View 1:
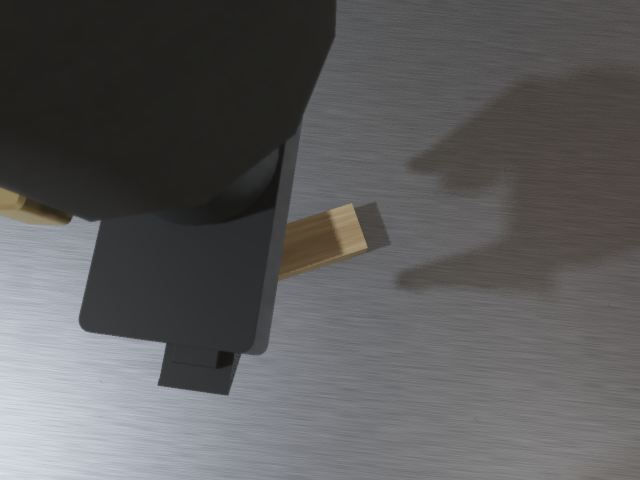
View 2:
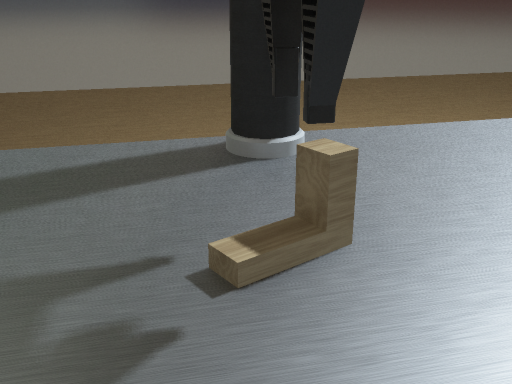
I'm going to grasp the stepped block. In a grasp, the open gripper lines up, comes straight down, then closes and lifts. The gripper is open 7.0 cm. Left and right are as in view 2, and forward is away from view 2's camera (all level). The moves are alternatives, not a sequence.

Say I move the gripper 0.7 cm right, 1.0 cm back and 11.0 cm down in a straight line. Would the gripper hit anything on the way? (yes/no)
yes

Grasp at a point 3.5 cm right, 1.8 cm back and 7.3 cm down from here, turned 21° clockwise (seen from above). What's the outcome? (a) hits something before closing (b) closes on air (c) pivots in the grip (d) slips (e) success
d

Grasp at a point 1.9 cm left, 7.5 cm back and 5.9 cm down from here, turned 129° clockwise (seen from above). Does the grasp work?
No
